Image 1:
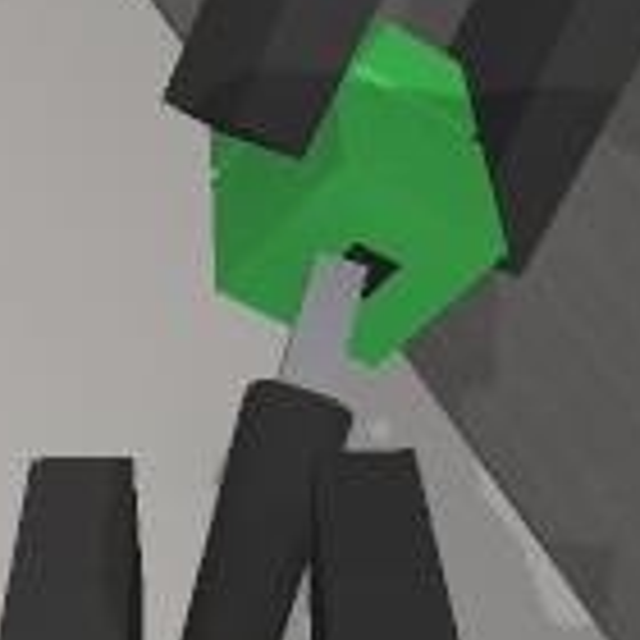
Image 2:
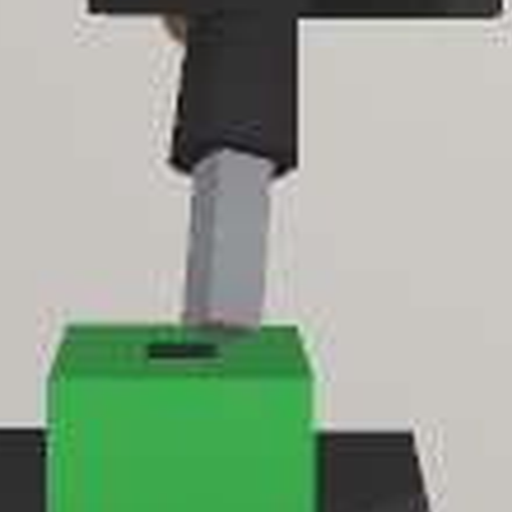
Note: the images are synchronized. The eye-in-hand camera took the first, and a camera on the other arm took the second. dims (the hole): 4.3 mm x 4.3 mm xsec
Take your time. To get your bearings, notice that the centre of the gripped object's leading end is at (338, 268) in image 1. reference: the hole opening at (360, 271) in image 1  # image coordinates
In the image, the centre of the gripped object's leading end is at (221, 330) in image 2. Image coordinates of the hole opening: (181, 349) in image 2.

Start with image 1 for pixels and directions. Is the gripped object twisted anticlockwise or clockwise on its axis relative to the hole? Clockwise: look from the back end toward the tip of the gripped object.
Anticlockwise

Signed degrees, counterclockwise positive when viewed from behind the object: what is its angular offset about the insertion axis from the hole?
+25

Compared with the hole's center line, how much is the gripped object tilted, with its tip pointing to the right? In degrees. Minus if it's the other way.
21

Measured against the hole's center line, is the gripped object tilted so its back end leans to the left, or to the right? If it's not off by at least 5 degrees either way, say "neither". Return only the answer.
Left

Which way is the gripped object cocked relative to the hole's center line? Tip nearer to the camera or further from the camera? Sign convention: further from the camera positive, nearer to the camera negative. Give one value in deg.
-17

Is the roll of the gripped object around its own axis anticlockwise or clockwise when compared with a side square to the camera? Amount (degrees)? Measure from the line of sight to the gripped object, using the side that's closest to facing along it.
Hard to tell from this view: probably between 23 degrees clockwise and 7 degrees anticlockwise. I'd look again from closer, or from another side.

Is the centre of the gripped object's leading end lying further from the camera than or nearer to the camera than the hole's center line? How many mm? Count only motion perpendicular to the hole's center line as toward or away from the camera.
Nearer, 1.9 mm

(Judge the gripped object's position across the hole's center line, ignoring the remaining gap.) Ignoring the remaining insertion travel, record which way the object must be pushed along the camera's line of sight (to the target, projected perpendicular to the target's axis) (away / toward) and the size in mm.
Away, 1.9 mm
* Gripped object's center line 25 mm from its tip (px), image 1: (240, 606)
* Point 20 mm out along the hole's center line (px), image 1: (393, 495)
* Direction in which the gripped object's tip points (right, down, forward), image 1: [0.29, -0.80, 0.53]
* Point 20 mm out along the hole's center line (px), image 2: (183, 29)
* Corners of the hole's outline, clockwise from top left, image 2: (147, 342), (215, 342), (216, 357), (146, 357)
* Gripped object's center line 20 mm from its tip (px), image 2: (241, 40)
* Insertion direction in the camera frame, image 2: [-0.01, 1.00, 0.03]
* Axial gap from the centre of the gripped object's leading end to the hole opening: 1.3 mm
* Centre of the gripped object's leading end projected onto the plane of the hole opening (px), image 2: (221, 350)
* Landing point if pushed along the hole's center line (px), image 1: (336, 256)
